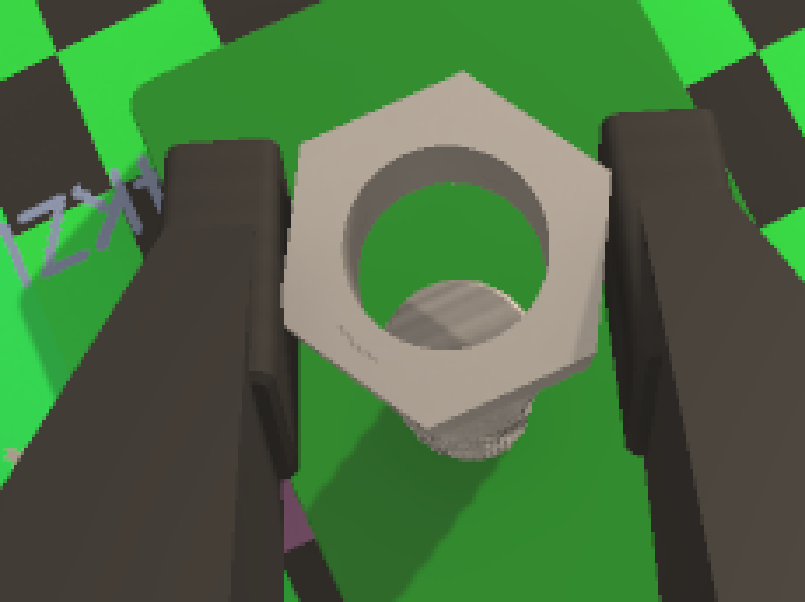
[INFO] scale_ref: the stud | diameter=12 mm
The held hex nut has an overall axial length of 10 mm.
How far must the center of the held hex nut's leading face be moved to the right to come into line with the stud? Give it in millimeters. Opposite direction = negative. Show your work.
Bottom at [451, 274], stud at [459, 359]
Gap along the axis ≈ 6.6 mm
Pushed straight on, it lands at [454, 289]
Its miss has a component of 4.1 px to the left
Scale that way ≈ 14.07 px/mm
Offset = 4.1 / 14.07 = 0.3 mm
So: 0.3
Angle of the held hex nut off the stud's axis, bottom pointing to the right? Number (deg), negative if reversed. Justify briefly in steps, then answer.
Bottom at [451, 274]
10 mm back along its center line: [446, 247]
If it were straight, that would be at [446, 247]
The difference has a component of 0.0 px to the left
At about 16.53 px/mm, that's 0.0 / 16.53 = 0.0 mm
Its tail end leans asin(0.0 / 10) = 0° that way
So: 0
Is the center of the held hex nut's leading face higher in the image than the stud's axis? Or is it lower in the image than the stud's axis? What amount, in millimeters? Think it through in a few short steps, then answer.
Bottom at [451, 274], stud at [459, 359]
Gap along the axis ≈ 6.6 mm
Pushed straight on, it lands at [454, 289]
Its miss has a component of 69.8 px toward the top of the picture
Scale that way ≈ 13.92 px/mm
Offset = 69.8 / 13.92 = 5.0 mm
So: higher, 5.0 mm
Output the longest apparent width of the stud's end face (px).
162 px
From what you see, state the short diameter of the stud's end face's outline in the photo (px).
159 px
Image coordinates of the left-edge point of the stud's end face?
[378, 359]
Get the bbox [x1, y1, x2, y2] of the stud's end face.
[378, 279, 540, 440]
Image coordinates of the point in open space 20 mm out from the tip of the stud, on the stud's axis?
[449, 321]
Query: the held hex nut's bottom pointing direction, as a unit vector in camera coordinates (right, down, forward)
[0.06, 0.25, 0.97]
